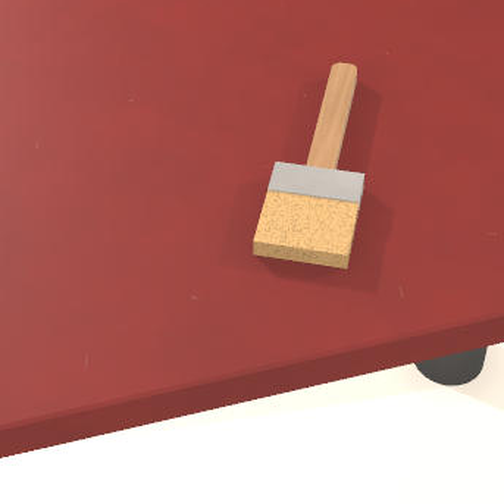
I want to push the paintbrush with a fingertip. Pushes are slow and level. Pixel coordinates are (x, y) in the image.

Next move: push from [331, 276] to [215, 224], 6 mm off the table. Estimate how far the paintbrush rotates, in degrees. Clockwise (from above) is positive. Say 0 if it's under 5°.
14
